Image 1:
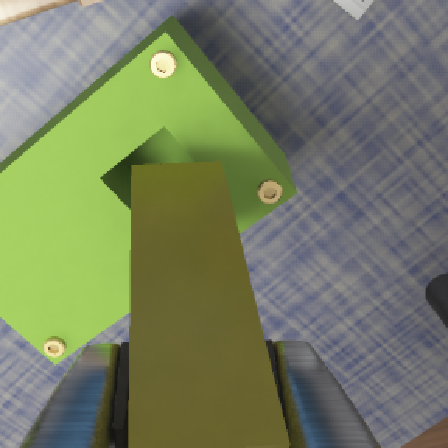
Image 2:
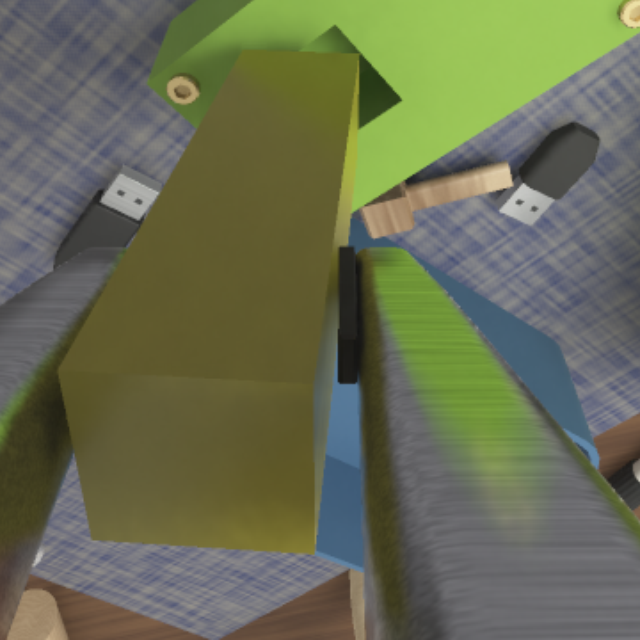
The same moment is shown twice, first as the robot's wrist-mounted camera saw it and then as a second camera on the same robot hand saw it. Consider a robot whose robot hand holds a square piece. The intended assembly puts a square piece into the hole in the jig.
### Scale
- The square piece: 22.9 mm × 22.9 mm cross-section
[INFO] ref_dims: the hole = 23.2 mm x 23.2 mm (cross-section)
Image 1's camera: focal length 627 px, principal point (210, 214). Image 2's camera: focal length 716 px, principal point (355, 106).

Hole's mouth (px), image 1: (159, 183)
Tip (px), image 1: (177, 201)
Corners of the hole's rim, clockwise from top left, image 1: (99, 177), (164, 125), (219, 189), (155, 237)
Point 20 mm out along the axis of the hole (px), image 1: (153, 215)
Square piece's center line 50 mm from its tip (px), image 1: (192, 336)
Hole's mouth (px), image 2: (326, 93)
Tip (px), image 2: (301, 104)
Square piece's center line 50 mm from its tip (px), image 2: (258, 252)
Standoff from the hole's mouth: 7.4 mm
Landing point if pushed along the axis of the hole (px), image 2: (302, 86)
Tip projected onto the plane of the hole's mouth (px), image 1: (179, 190)

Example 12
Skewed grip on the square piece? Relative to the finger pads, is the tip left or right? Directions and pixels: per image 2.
Right

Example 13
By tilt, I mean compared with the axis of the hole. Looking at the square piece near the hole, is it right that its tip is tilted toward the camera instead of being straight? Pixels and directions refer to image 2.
No

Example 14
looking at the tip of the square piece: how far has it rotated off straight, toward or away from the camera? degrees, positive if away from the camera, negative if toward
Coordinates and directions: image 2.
+8°

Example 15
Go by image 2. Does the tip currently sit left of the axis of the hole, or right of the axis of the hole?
Left

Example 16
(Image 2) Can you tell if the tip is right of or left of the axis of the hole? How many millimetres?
Left, 5.2 mm

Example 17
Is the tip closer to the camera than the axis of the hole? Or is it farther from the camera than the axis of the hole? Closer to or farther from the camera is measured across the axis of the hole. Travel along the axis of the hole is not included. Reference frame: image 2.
Closer

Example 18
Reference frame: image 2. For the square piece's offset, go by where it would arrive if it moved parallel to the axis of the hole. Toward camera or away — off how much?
1.9 mm toward the camera.

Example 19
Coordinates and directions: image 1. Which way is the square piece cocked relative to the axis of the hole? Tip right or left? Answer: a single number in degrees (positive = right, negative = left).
-7

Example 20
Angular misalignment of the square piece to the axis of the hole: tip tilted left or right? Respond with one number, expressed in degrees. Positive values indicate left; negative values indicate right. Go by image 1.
+7

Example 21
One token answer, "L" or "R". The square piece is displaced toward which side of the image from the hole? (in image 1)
R
